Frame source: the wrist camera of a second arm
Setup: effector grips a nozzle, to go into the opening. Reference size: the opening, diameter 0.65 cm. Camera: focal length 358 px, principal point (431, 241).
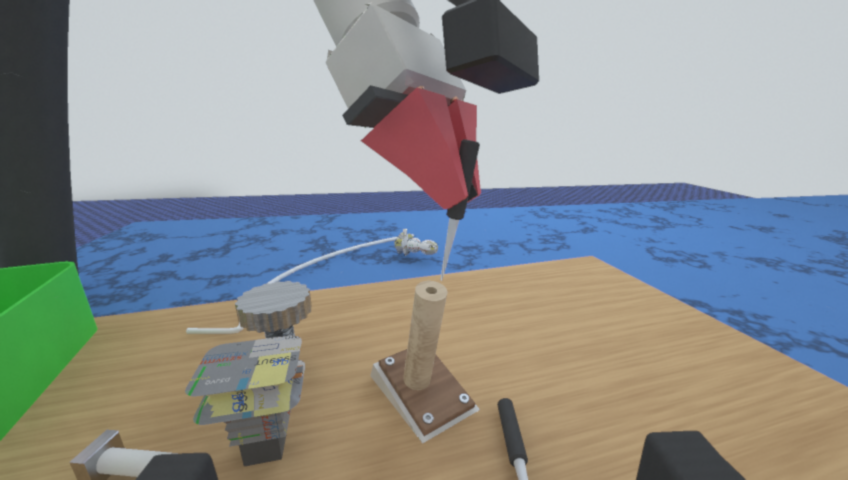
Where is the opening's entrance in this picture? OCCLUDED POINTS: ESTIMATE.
(431, 290)

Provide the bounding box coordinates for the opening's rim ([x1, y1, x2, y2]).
[425, 286, 437, 294]

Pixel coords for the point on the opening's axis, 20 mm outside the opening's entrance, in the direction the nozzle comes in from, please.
(436, 260)

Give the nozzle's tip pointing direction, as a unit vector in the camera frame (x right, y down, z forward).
[-0.18, 0.93, 0.33]

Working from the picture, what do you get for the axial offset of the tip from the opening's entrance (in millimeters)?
0 mm

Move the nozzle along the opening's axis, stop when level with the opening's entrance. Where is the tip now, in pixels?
(441, 280)

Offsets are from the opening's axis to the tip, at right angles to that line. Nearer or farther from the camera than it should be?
farther

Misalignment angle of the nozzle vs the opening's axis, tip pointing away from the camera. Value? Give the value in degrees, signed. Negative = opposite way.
-11.0

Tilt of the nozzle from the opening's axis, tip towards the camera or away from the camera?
Towards

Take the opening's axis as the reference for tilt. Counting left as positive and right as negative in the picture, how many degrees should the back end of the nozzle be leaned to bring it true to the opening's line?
1.9°

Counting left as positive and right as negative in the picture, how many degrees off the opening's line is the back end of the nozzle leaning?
-1.9°
